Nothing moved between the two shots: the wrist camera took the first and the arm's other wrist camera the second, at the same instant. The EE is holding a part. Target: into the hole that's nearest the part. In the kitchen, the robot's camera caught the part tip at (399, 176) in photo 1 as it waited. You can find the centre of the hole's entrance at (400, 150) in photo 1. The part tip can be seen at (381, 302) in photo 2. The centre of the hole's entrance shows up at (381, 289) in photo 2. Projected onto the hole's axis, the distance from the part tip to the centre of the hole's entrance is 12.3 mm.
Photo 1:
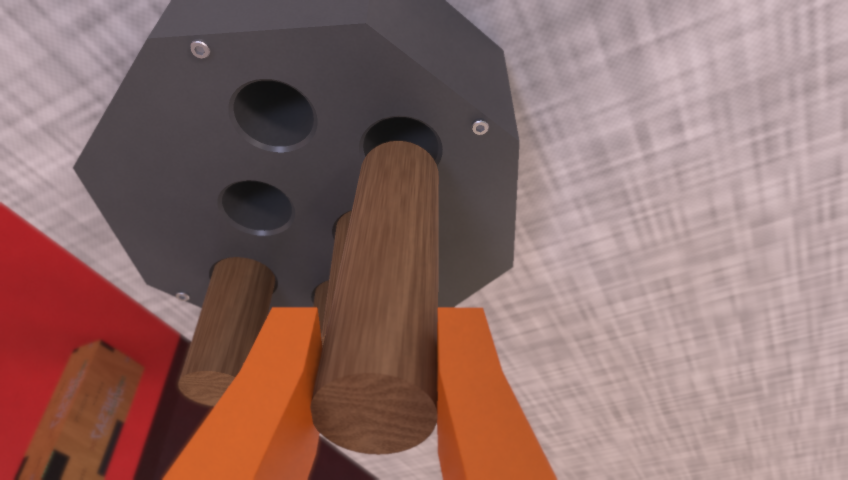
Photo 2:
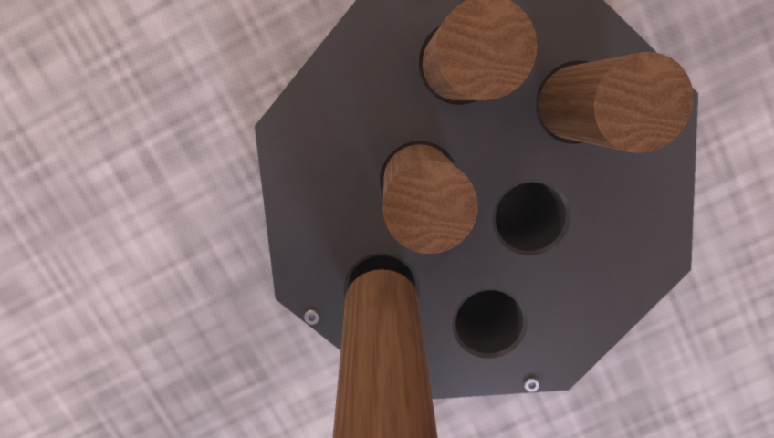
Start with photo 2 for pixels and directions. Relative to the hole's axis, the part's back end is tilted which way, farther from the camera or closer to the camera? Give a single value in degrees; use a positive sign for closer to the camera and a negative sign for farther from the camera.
-10.3
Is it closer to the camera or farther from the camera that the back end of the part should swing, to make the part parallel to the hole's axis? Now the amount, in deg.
closer, 10.3 degrees
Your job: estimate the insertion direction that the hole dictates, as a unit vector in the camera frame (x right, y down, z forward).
[0.00, -0.21, 0.98]
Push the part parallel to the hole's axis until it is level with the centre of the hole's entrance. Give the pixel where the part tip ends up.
(382, 289)
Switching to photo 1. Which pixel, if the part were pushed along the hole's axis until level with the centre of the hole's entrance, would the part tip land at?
(400, 150)
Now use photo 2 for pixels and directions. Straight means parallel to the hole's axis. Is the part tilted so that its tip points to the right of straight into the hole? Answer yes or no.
no
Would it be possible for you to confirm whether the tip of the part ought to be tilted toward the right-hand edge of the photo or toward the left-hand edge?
It ought to be tilted toward the right-hand edge.
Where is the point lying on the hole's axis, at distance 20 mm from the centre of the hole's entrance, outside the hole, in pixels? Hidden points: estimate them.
(381, 310)
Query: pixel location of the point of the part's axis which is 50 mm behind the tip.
(384, 410)
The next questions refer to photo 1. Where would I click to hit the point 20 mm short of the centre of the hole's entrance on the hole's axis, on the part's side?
(398, 193)
